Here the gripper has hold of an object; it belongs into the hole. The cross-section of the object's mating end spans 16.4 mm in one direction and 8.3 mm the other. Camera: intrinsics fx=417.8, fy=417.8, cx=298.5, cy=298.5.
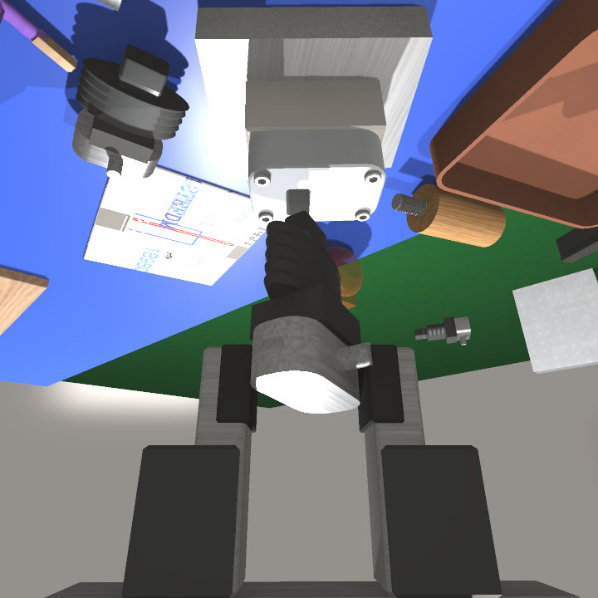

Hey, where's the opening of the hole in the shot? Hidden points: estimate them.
(298, 202)
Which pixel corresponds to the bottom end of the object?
(306, 227)
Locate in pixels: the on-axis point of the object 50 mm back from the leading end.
(308, 364)
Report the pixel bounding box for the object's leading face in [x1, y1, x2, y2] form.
[284, 209, 326, 243]
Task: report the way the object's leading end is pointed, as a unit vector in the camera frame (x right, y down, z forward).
[0.00, -0.86, 0.51]
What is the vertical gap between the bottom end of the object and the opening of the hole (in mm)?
22.2 mm
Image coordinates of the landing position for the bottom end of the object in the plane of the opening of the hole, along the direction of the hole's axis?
(303, 175)
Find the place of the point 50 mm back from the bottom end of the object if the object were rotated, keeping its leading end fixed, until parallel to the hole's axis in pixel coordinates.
(313, 371)
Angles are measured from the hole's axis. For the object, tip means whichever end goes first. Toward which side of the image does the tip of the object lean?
Right
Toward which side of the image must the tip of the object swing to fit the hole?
Left
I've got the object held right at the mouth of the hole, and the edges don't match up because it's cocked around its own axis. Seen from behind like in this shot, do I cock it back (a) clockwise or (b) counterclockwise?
a
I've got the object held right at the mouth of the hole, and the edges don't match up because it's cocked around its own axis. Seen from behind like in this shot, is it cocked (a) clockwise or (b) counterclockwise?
b
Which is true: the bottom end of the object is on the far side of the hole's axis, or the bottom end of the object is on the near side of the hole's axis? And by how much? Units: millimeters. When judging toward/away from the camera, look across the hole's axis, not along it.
near side, 16.3 mm
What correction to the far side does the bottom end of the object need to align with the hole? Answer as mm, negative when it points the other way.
16.3
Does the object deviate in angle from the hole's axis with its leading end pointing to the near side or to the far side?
far side
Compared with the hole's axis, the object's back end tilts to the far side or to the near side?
near side
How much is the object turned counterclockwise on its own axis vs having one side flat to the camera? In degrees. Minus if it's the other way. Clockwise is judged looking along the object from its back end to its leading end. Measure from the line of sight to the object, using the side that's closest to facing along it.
28
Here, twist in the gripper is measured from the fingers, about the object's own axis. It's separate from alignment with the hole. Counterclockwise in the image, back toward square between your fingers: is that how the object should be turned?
No
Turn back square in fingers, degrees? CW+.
+31°
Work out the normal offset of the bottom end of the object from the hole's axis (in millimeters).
16.5 mm
